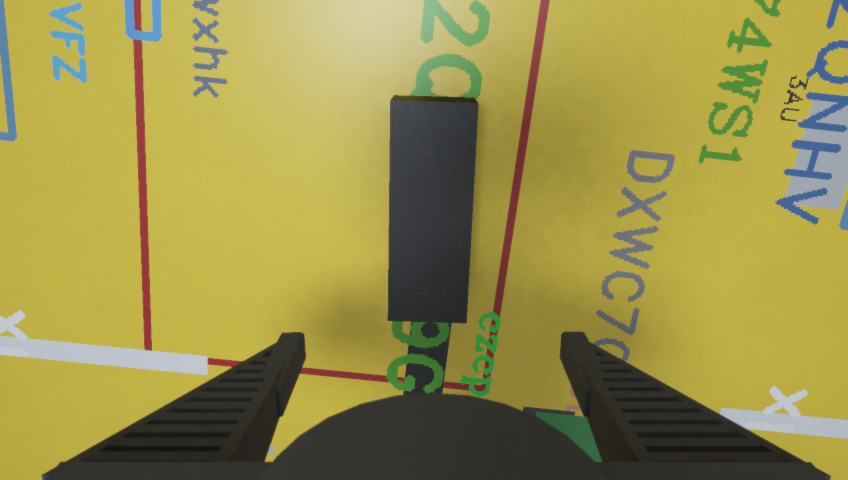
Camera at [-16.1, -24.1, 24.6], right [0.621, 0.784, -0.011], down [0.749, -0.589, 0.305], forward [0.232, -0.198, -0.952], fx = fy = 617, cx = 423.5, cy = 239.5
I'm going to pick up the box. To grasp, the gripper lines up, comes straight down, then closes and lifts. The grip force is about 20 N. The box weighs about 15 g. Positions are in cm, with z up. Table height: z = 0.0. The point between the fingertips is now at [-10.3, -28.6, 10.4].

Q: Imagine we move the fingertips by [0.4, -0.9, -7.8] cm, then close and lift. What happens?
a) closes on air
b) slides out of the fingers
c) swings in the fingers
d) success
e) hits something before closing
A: a
